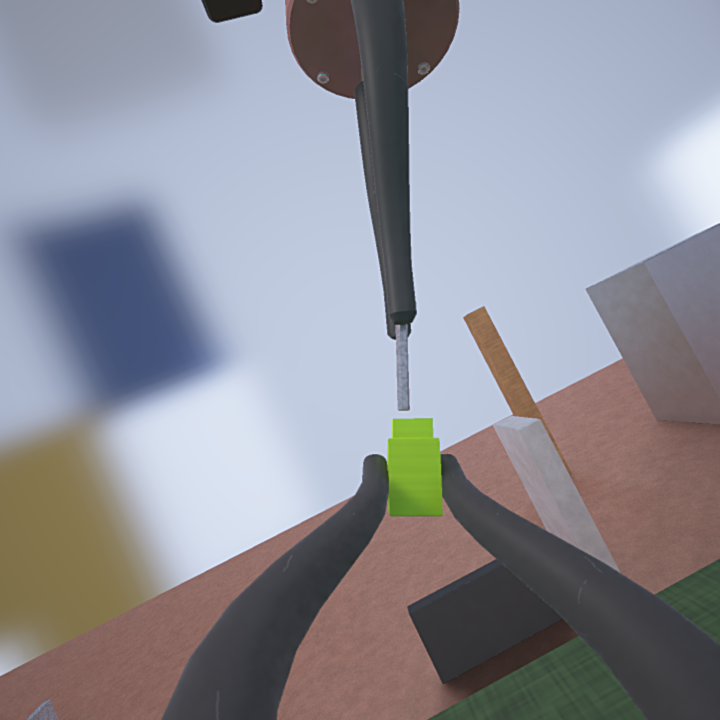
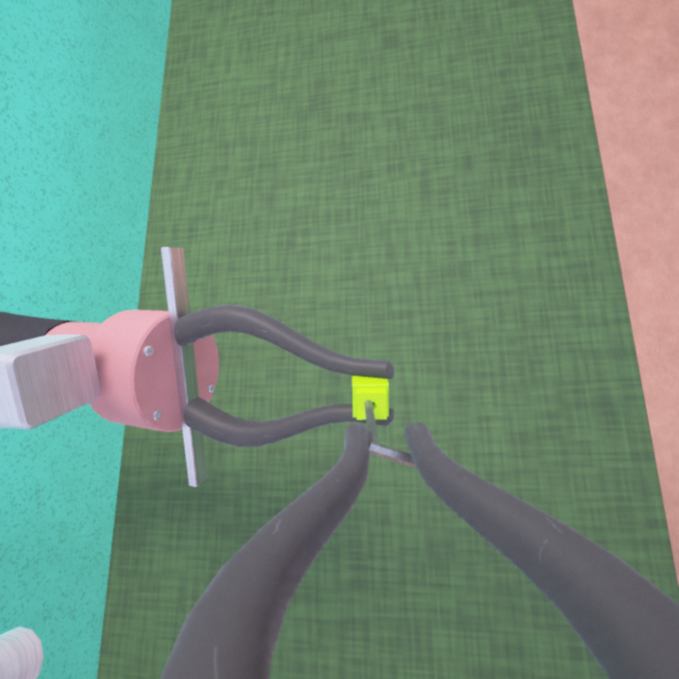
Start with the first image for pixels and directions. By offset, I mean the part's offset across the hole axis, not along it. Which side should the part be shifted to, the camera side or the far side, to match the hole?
The far side, 1.6 mm.
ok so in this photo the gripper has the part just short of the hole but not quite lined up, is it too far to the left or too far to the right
too far to the left
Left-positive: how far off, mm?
2.2 mm
